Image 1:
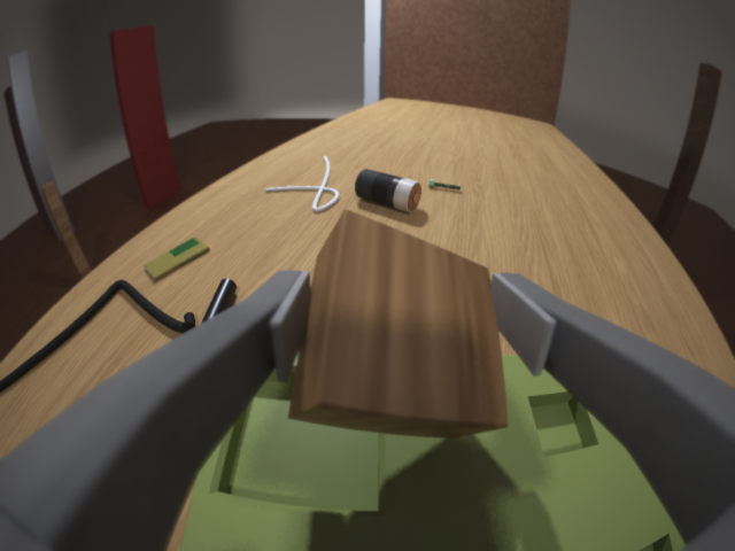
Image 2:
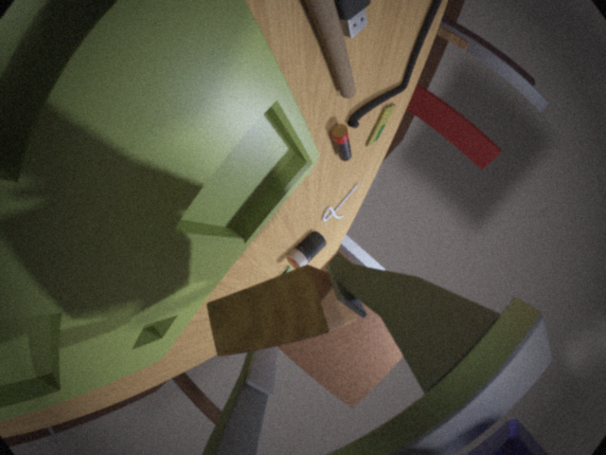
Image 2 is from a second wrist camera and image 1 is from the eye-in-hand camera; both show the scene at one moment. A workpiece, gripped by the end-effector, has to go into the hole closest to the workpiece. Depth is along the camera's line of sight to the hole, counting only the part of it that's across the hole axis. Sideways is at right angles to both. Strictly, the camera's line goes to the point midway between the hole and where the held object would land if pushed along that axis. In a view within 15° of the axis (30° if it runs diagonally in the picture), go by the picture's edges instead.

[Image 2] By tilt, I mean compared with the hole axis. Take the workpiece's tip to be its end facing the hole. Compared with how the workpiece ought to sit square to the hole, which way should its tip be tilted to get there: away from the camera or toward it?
Toward it
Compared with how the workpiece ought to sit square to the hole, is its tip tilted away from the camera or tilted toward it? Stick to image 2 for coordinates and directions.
Away from the camera
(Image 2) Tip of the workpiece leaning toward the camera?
No
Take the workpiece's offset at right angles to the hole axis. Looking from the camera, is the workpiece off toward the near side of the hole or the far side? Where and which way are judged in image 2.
Far side
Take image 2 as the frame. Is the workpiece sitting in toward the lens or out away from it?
out
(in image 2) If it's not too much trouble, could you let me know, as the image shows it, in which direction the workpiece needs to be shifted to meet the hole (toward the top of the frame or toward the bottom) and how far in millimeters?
Toward the top of the frame, 23 mm
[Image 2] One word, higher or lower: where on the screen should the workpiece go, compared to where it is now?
higher
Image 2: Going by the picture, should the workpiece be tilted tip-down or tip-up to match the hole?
tip-down
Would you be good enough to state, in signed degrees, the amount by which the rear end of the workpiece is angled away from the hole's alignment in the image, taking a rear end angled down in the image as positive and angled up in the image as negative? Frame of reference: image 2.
+29°
